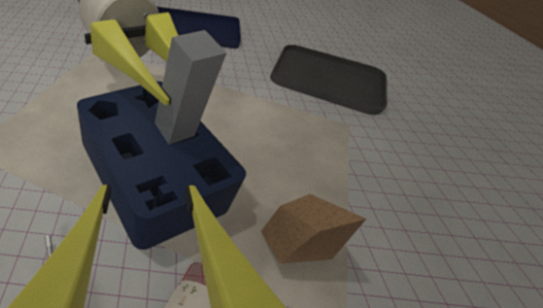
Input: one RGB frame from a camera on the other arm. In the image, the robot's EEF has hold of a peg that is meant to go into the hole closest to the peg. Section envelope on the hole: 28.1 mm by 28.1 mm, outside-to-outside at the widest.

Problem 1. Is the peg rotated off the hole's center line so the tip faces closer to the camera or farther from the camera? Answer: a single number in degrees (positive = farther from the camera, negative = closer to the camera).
6
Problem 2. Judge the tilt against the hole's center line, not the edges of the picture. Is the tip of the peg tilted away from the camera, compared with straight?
Yes
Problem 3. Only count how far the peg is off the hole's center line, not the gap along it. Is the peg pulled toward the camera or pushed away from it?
pulled
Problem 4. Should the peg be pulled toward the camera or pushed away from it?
pushed
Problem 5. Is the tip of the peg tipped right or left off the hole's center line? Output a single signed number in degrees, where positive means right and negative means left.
-4
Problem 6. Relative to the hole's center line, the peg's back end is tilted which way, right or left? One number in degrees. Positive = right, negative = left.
4
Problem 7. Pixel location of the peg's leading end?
x=174, y=129
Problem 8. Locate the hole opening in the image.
x=178, y=129
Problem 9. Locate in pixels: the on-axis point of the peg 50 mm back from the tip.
x=187, y=85
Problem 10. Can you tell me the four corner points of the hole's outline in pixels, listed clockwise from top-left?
x=157, y=124, x=183, y=116, x=200, y=135, x=172, y=144
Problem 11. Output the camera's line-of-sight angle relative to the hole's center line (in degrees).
49 deg
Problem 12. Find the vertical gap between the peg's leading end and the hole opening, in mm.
2.1 mm
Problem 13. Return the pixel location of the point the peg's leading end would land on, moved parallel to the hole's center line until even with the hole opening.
x=174, y=131
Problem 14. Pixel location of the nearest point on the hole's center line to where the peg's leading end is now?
x=178, y=128
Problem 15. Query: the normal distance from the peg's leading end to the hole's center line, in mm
4.3 mm
